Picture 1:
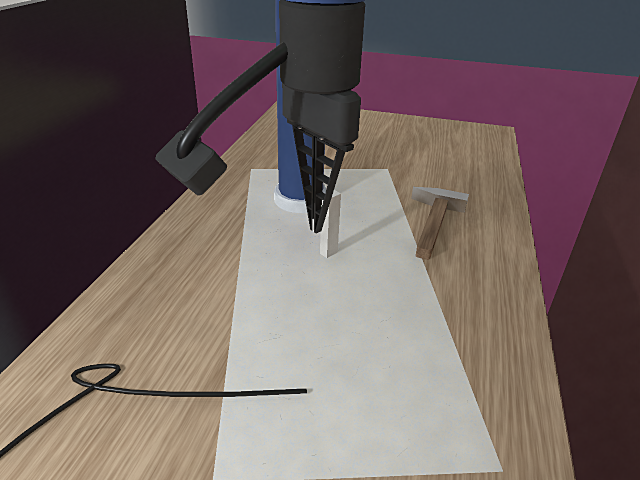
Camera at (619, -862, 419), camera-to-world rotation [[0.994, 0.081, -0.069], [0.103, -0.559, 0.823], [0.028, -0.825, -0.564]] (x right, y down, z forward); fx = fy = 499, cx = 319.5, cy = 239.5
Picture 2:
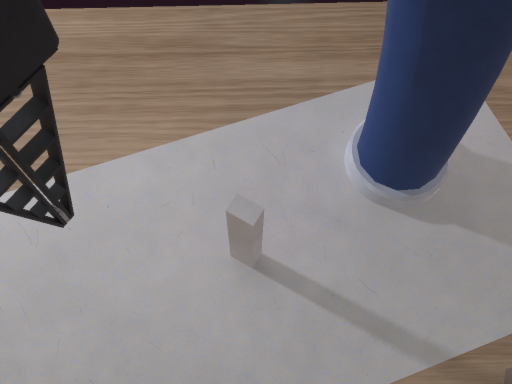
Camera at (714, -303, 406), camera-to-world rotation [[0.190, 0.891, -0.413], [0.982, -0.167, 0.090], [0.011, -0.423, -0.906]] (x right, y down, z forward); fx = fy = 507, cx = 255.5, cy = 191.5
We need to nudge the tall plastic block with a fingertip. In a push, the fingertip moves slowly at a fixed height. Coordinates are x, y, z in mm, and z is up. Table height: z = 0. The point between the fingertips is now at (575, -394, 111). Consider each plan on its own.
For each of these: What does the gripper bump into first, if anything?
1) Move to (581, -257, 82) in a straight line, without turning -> The tall plastic block
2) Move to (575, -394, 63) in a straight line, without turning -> Nothing
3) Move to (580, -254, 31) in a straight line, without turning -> The tall plastic block
